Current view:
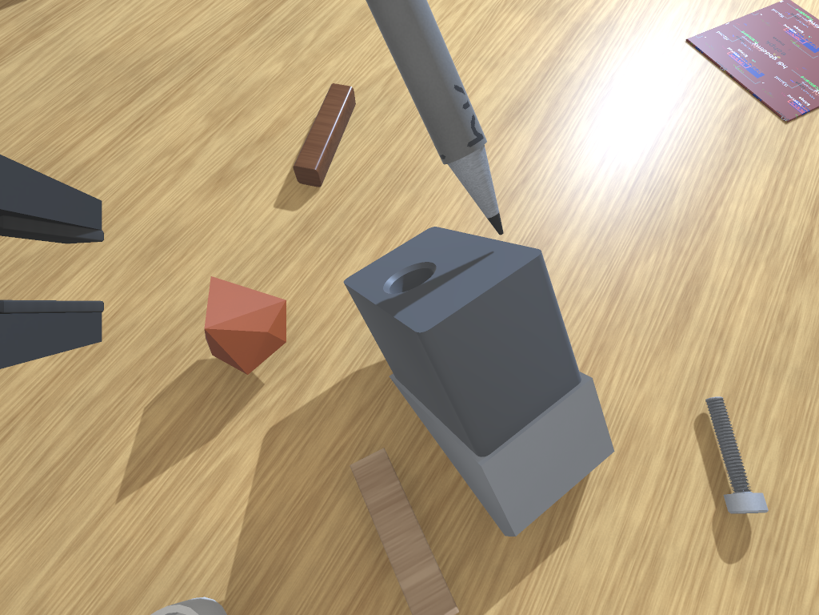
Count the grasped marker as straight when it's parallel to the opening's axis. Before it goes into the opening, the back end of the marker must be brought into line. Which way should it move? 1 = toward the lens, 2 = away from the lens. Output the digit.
1

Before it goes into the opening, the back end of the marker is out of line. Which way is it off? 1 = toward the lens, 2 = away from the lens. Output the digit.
2

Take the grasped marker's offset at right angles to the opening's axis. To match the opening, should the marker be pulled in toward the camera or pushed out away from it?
Pushed out

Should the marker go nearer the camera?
No

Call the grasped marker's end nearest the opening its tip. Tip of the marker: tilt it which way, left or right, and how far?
4° to the left

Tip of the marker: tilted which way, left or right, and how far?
4° to the right

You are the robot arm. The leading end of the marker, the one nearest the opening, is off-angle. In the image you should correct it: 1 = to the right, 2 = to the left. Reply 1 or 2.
2

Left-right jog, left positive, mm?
39.5 mm
